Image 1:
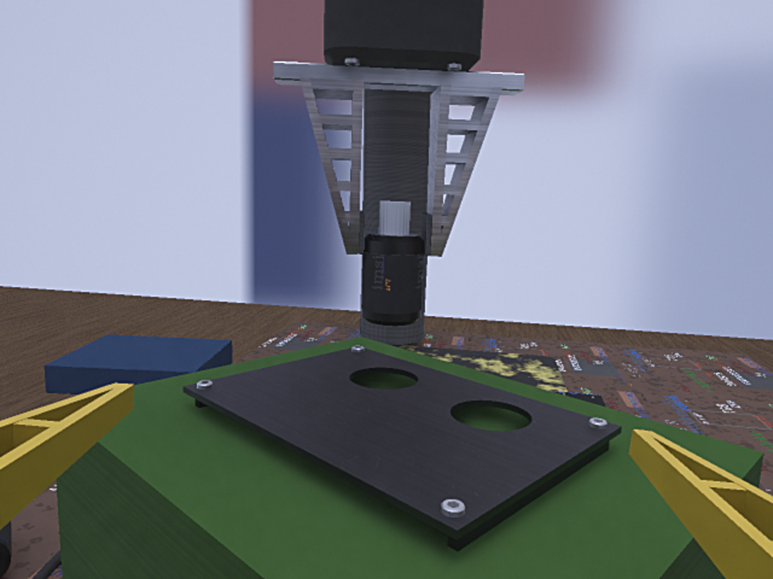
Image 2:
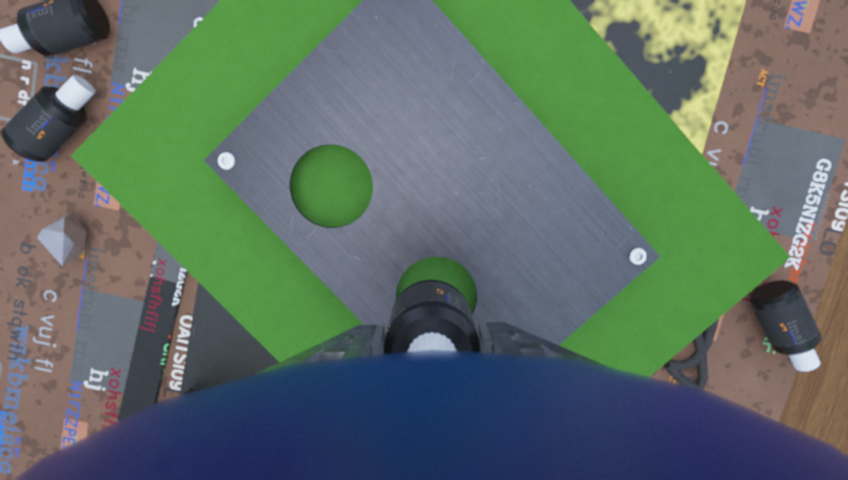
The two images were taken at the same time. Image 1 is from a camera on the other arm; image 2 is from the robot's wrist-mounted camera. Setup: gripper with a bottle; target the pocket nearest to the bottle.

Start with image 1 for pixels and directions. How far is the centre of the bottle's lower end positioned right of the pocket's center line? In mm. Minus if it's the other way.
1.9

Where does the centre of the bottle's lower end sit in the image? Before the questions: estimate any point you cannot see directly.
(390, 320)

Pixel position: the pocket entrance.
(383, 377)

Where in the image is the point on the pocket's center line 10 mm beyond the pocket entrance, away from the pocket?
(384, 352)

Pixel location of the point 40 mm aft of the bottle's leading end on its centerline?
(394, 214)

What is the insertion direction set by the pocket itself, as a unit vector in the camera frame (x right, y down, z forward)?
[-0.03, 0.98, 0.17]

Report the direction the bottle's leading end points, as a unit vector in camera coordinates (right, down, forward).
[-0.03, 0.98, 0.17]

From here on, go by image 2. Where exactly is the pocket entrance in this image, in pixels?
(436, 296)

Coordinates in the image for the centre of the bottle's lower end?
(431, 316)

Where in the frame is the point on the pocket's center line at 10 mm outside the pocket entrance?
(436, 304)

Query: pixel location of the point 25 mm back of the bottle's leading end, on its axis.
(431, 345)

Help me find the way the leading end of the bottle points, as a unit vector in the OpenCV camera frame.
[0.01, -0.14, 0.99]

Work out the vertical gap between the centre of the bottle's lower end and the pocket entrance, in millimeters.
22.9 mm

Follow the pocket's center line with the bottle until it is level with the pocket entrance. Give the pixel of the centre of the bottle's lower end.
(430, 297)

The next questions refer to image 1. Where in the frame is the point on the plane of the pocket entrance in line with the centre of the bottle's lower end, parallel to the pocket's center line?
(388, 377)
